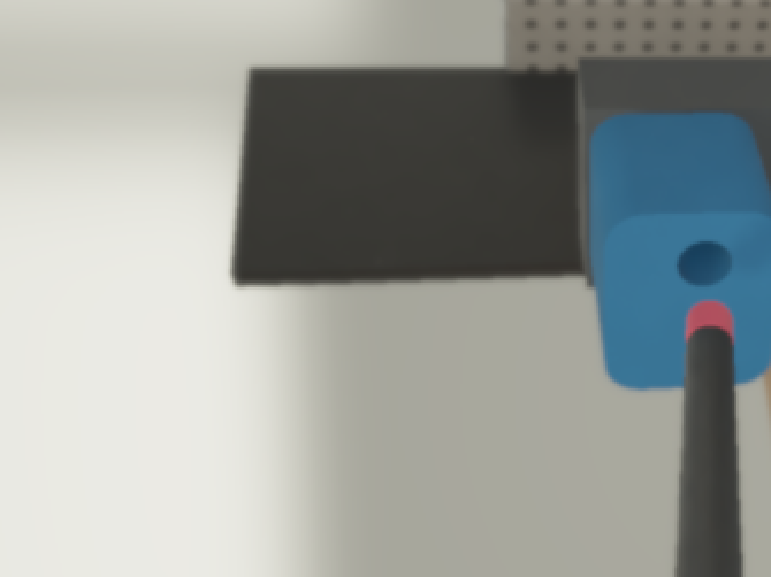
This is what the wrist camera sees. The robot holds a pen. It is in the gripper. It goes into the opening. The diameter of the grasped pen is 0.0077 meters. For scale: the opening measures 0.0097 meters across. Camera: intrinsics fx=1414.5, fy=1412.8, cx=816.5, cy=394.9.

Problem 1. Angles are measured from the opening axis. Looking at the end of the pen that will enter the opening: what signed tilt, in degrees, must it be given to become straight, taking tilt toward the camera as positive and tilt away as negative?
19.7°
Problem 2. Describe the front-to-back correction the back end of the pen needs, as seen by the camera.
Leaning away from the camera
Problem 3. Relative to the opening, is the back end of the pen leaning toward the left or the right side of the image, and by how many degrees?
Toward the left side, 4.0 degrees
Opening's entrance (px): [704, 264]
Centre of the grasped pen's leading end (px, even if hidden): [709, 320]
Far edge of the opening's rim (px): [709, 285]
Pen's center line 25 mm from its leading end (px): [709, 375]
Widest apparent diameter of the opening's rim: 55 px
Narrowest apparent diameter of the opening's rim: 45 px
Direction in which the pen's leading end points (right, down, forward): [-0.07, -0.38, 0.92]
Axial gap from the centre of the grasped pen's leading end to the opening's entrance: 15.9 mm
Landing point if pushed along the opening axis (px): [697, 265]
